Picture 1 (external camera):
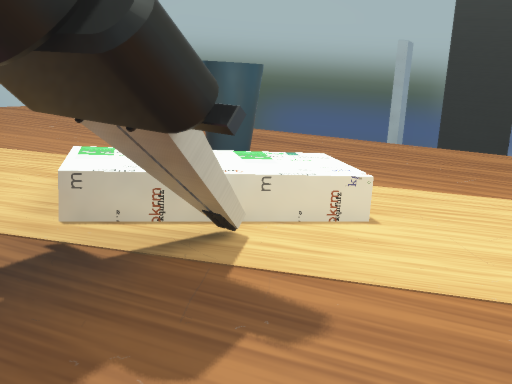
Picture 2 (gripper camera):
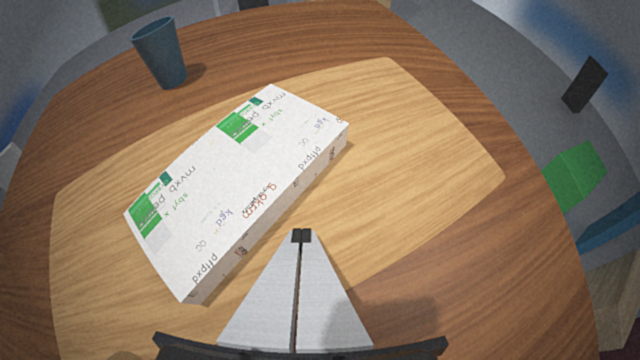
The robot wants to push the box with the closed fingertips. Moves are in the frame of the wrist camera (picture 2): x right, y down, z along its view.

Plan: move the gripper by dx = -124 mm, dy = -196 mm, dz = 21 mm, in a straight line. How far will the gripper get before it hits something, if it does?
About 19 mm

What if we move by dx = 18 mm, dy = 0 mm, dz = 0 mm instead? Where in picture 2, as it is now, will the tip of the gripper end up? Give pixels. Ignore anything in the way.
(327, 235)

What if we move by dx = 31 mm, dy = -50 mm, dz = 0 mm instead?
(345, 165)

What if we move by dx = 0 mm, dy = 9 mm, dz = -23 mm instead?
(299, 256)

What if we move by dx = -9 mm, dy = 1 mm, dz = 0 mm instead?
(289, 235)
